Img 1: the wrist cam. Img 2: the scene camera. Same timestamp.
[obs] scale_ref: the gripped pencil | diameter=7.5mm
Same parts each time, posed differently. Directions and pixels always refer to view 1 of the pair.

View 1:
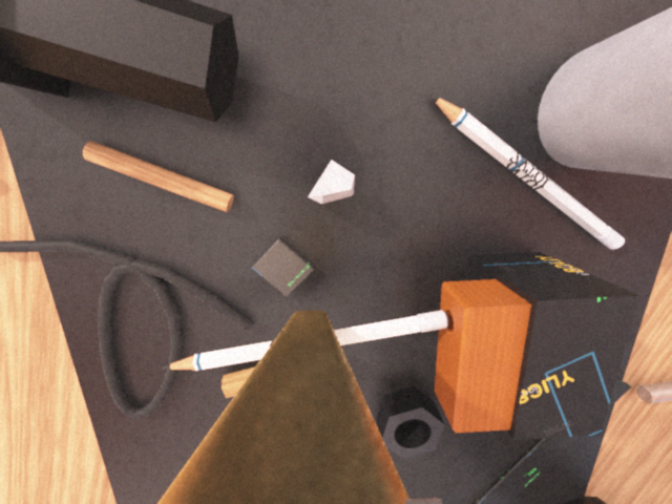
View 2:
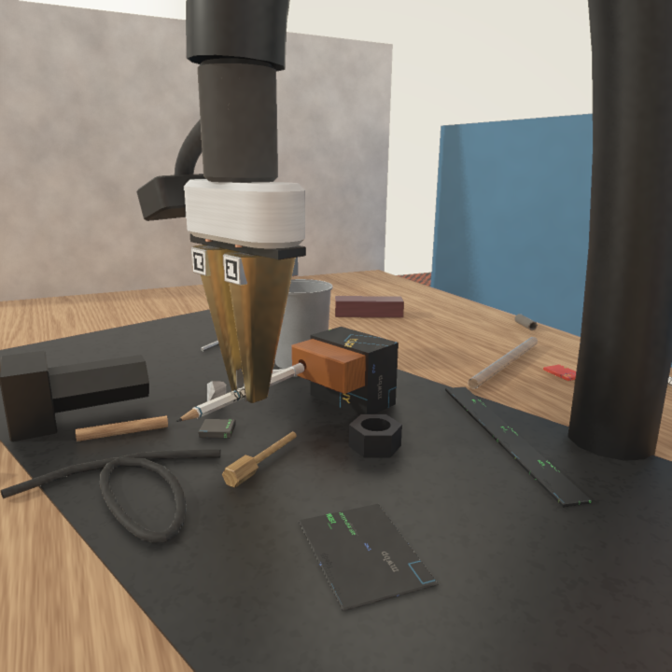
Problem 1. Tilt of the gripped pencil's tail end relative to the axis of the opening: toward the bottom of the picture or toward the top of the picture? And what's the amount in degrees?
7° down
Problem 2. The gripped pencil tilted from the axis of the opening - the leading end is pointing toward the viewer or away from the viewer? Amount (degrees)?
4° toward
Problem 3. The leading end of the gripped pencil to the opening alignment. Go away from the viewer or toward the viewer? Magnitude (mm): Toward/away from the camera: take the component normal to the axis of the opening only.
1.3 mm toward
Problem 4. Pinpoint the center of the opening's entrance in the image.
(448, 321)
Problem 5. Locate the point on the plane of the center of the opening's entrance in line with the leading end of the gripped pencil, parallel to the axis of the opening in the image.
(447, 318)
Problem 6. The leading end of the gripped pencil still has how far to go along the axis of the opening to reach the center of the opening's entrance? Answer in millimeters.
0.5 mm

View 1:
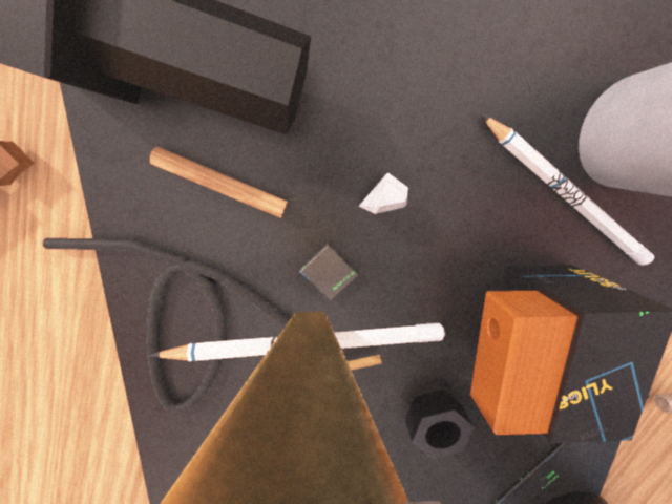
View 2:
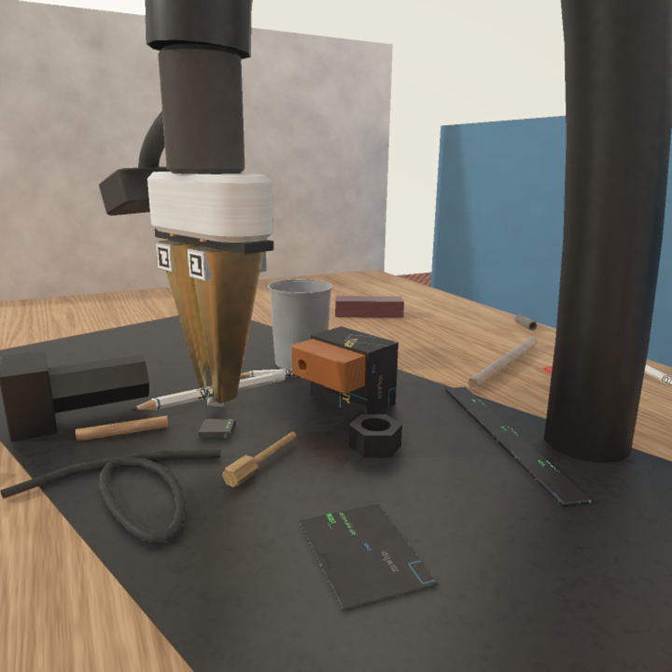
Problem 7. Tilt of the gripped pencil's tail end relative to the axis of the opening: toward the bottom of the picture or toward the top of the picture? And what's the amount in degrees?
3° down
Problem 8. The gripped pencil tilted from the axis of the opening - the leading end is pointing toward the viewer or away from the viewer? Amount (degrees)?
5° away
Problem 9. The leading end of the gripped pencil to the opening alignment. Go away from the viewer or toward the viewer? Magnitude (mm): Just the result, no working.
2.9 mm toward
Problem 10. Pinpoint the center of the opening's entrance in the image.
(493, 329)
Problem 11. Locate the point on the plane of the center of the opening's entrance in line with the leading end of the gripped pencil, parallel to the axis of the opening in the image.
(490, 330)
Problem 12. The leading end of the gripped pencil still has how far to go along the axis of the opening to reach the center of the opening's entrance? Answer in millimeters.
22.0 mm

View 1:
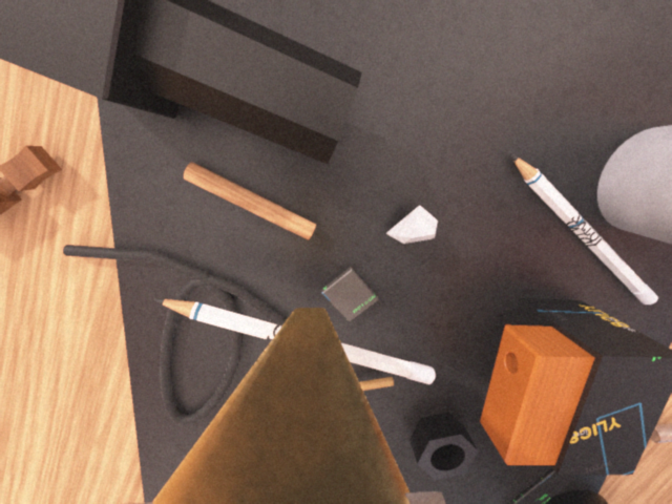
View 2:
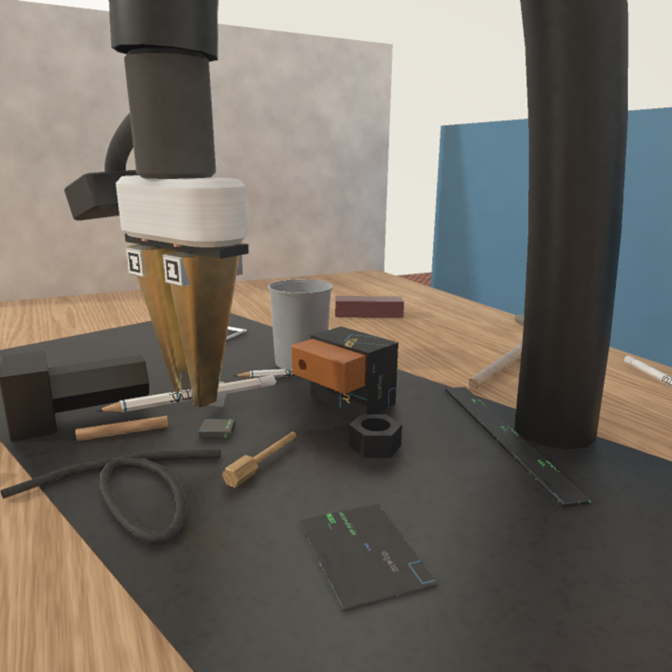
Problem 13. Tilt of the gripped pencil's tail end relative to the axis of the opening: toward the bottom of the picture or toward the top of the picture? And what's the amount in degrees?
12° up
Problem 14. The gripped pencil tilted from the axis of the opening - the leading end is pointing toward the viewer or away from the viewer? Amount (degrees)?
11° away
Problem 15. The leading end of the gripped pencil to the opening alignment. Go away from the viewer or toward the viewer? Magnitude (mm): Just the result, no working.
5.0 mm toward
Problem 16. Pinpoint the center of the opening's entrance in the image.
(510, 362)
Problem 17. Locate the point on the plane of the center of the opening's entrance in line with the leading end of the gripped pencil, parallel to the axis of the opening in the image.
(506, 377)
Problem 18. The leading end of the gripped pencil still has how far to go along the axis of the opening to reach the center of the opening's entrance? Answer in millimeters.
35.6 mm

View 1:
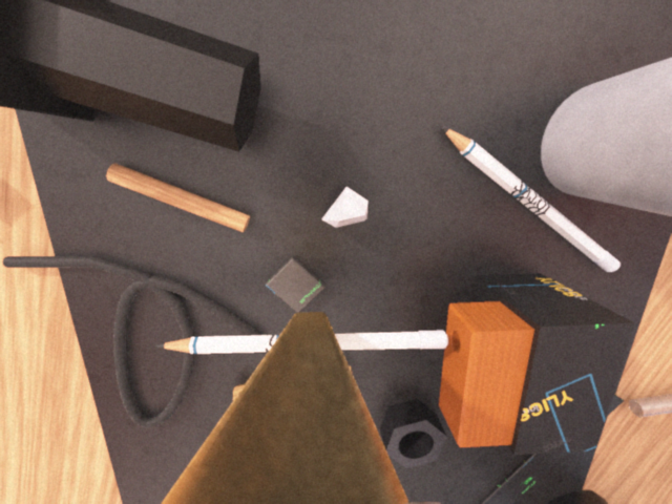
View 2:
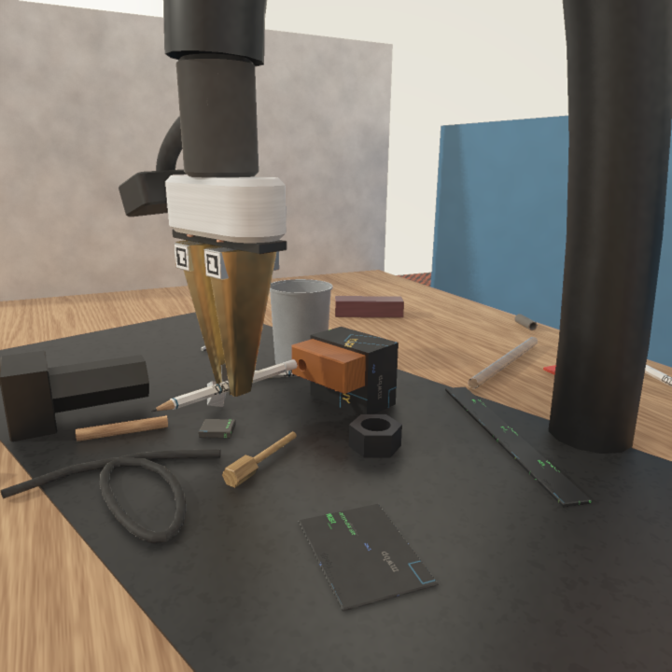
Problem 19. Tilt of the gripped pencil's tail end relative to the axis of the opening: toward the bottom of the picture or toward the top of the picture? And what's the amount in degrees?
1° up
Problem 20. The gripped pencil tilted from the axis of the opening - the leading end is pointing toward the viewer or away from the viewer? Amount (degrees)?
0°
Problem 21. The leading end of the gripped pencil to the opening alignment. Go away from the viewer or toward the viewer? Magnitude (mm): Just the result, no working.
3.0 mm away
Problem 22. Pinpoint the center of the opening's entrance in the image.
(455, 341)
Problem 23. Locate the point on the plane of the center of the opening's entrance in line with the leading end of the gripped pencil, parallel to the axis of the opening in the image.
(457, 338)
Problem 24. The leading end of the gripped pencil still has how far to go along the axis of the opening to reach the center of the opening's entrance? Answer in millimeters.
5.2 mm
